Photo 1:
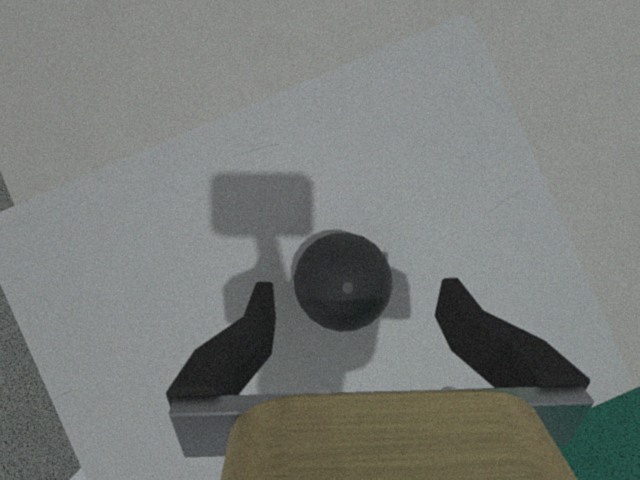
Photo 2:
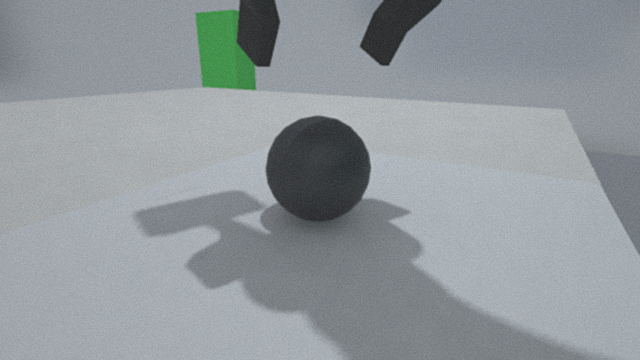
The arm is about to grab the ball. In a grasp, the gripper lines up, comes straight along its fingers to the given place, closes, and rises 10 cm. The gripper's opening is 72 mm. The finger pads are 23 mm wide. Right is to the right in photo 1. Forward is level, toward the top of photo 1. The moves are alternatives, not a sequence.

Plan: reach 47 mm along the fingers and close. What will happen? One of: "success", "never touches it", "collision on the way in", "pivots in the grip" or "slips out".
slips out

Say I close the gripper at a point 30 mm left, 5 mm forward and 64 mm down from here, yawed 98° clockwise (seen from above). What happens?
It slips out as the fingers close.

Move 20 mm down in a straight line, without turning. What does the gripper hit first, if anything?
Nothing
